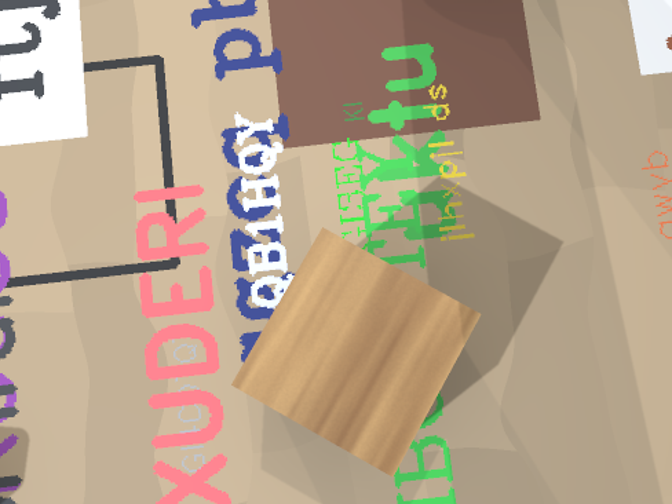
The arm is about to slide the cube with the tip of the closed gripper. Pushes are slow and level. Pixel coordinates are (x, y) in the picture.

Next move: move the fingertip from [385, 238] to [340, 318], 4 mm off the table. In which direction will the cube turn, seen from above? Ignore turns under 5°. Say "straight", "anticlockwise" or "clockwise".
anticlockwise
